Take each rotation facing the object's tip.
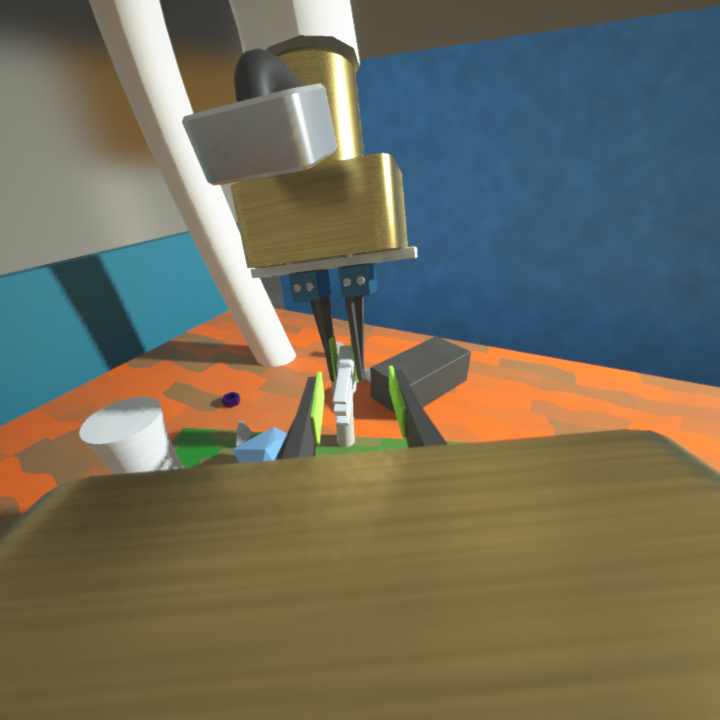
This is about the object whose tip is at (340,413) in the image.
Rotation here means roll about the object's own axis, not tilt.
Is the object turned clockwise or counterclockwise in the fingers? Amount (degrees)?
10 deg clockwise
